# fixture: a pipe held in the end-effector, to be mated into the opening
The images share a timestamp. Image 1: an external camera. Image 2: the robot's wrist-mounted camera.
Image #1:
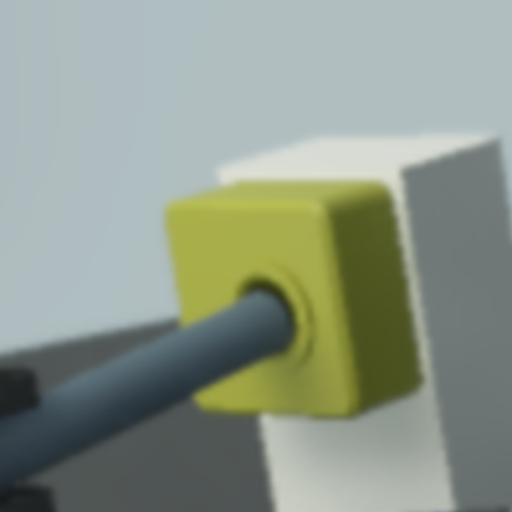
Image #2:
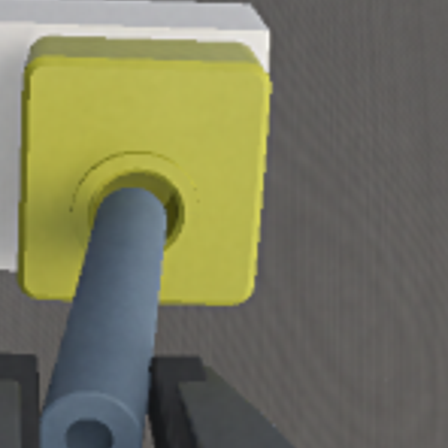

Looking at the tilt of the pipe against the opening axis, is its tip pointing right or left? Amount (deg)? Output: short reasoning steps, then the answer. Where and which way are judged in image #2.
Tip at (130, 220)
50 mm back along its center line: (107, 344)
If it were straight, that would be at (140, 347)
The difference has a component of 32.7 px left
At about 7.46 px/mm, that's 32.7 / 7.46 = 4.4 mm
Its rear end leans asin(4.4 / 50) = 5° that way, so its tip points right
Final answer: right, 5°
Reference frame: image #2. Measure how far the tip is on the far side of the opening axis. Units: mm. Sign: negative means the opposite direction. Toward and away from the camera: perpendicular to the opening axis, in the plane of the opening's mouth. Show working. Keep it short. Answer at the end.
Image #2: tip at (130, 220), opening at (136, 215)
Image #1: tip at (267, 323), opening at (265, 317)
Let g be the gap along the axis, d the offset away from image #2's camera, and s the offset to the right in image #2
s ≈ -1.0 mm
In image #2 it looks 0.9 mm out along the axis: 0.34 g + 0.94 d + 0.01 s = 0.9
In image #1 it looks 0.2 mm out along the axis: 0.74 g - 0.66 d - 0.08 s = 0.2
Solving: g = 0.8 mm, d = 0.7 mm
Final answer: 0.7
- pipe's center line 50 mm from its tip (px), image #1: (72, 418)
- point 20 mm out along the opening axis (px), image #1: (189, 345)
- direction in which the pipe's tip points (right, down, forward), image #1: [0.58, -0.34, 0.74]
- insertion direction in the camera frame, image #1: [0.59, -0.26, 0.77]
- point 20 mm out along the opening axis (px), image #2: (140, 257)
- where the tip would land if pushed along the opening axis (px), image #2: (130, 219)
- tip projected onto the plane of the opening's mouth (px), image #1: (269, 322)
